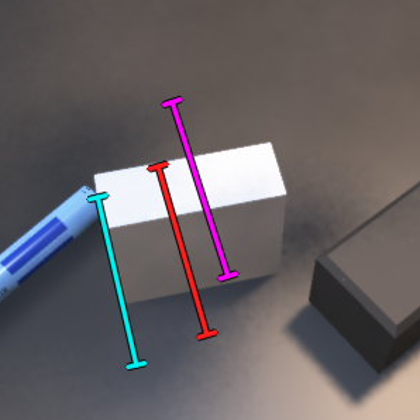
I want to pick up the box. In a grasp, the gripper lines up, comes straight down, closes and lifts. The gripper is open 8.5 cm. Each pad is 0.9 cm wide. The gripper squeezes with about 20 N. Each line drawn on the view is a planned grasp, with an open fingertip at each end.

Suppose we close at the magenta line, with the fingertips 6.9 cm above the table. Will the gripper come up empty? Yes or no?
Yes
